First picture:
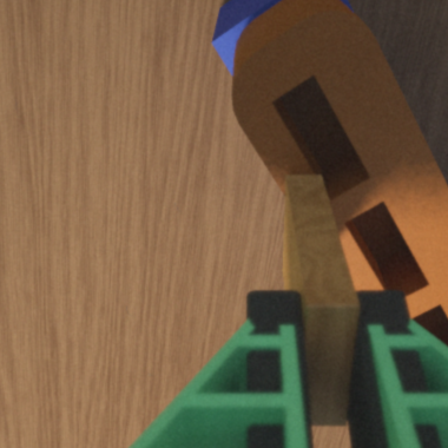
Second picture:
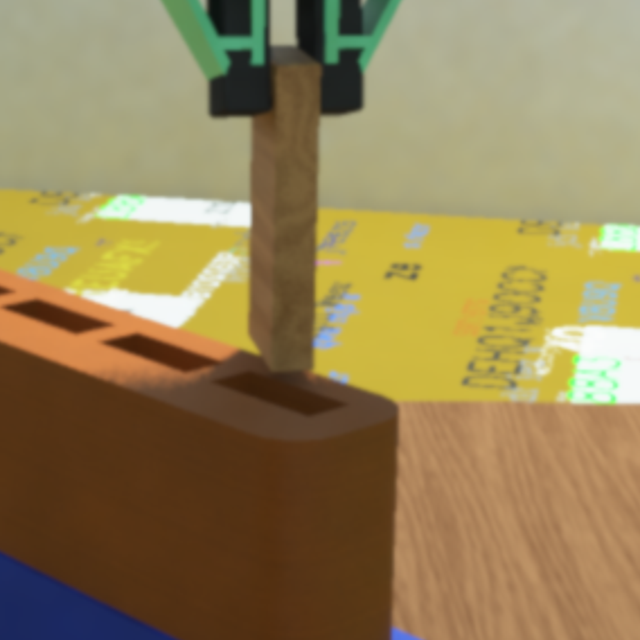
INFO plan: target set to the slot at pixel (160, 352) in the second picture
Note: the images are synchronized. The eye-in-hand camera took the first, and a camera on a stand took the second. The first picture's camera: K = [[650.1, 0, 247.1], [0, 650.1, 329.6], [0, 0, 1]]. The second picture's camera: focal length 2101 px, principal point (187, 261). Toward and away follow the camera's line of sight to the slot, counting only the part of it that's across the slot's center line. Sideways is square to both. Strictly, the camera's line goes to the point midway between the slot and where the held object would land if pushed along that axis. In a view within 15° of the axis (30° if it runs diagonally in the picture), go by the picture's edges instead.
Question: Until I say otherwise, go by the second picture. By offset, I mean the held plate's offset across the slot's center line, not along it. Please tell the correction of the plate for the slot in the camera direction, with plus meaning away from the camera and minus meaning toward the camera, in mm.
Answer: +4.0 mm

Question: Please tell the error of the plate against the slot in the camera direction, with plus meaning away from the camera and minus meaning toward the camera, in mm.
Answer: -4.0 mm

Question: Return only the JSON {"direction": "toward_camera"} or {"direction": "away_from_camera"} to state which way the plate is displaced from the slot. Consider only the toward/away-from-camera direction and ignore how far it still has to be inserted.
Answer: {"direction": "toward_camera"}

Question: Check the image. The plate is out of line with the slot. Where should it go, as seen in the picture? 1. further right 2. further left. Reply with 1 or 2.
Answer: 2
